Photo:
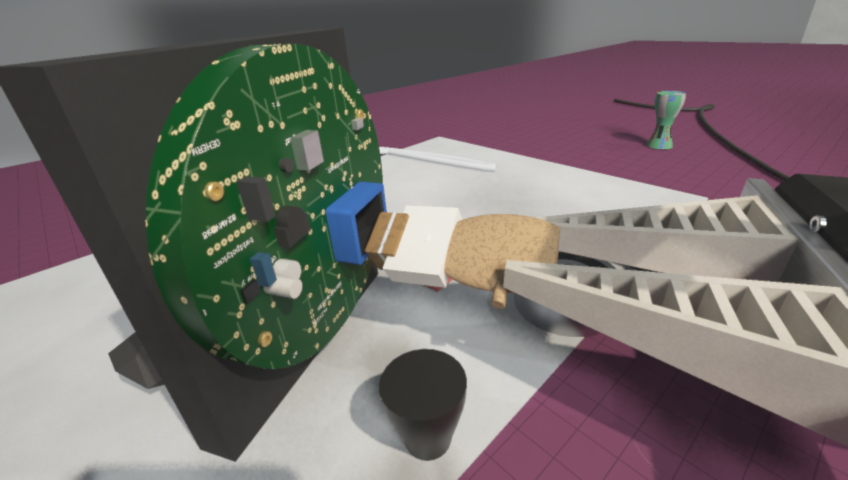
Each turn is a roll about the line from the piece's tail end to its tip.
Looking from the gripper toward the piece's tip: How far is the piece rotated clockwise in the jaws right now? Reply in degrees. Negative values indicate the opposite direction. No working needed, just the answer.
-27

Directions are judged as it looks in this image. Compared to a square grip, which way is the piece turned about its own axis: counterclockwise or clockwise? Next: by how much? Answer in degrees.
27° counterclockwise

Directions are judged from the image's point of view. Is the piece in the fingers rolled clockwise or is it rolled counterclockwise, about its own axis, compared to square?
counterclockwise

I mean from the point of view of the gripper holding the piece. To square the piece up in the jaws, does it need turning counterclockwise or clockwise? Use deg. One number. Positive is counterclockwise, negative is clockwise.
-27
